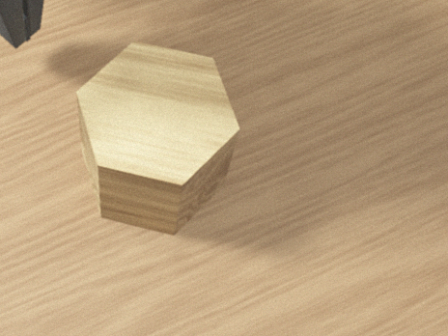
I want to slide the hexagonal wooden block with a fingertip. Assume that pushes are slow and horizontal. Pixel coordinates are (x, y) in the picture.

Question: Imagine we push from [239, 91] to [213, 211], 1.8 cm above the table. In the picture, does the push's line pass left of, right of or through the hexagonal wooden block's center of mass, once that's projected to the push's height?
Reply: Right of it

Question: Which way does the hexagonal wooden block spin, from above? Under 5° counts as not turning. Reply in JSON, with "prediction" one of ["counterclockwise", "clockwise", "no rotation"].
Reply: {"prediction": "clockwise"}
